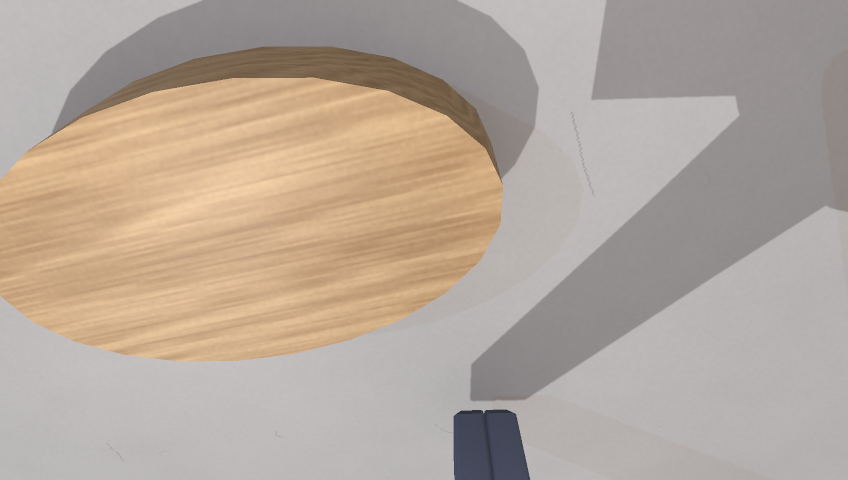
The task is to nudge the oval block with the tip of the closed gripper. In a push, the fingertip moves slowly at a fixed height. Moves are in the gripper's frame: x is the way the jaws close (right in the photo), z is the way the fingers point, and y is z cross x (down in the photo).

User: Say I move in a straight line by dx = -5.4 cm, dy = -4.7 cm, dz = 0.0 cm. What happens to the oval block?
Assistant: It slides, and turns clockwise by about 40° (seen from above).

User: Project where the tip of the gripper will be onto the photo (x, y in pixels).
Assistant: (140, 237)

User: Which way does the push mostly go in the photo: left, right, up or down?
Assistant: left

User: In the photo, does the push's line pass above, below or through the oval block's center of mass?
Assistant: Below it

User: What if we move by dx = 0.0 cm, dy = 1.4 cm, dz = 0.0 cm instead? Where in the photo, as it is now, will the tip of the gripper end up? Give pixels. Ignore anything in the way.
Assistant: (482, 465)
